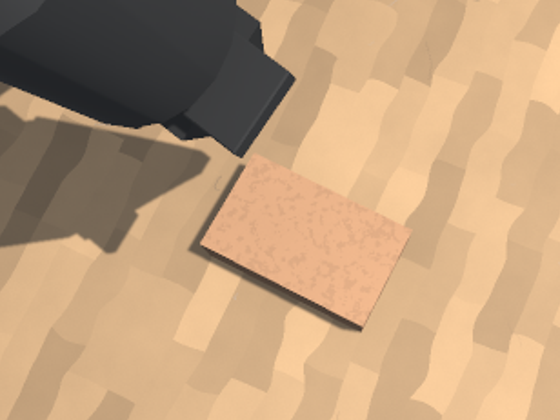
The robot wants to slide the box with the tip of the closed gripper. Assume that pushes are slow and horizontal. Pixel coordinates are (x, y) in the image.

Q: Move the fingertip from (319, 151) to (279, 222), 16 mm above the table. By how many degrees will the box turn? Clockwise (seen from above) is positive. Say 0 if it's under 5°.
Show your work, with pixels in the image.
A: In the image, it goes mostly down.
The center of mass is at (307, 242).
The push's line passes left of the center of mass.
Pushing down, left of the center of mass, turns it counterclockwise.
Answer: -28
